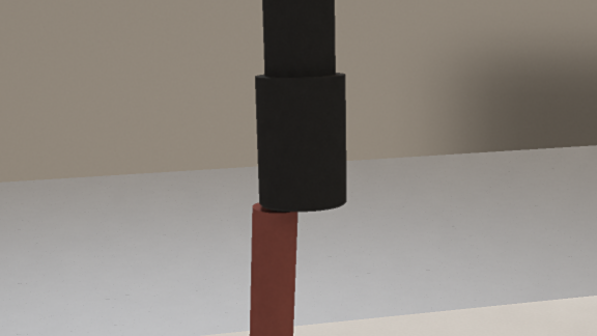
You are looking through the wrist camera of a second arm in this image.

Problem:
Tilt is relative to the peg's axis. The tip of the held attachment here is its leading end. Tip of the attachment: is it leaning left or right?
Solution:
Right.

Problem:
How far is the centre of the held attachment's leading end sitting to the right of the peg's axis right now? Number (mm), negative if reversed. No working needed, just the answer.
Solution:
4

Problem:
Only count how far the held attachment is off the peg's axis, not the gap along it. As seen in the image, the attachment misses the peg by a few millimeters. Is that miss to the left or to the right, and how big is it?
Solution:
To the right, 4 mm

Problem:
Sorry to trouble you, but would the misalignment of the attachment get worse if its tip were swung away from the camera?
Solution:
No

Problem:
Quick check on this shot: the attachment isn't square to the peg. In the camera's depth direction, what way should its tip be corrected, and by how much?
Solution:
Away from the camera, 4°

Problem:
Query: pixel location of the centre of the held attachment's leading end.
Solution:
(303, 203)

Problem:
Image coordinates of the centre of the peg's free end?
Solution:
(275, 207)

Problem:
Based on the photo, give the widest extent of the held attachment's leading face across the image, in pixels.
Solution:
87

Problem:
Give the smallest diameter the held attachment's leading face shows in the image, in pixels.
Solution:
17

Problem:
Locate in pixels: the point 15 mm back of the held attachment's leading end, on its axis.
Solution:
(300, 88)

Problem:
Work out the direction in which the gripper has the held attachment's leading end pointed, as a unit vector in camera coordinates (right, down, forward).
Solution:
[0.02, 0.96, 0.27]

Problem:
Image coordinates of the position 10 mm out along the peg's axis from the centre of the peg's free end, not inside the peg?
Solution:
(277, 132)

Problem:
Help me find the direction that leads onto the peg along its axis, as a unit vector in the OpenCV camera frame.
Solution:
[-0.04, 0.94, 0.34]

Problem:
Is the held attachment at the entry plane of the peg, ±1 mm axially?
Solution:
Yes

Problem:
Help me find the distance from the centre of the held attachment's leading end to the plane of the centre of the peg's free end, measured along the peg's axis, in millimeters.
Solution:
1

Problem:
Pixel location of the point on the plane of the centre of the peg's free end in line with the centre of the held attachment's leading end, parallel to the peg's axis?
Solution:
(302, 208)

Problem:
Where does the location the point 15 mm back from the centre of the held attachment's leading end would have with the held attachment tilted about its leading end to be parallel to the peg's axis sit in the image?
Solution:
(307, 89)

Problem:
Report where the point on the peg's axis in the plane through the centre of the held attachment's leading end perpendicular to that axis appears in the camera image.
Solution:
(275, 202)
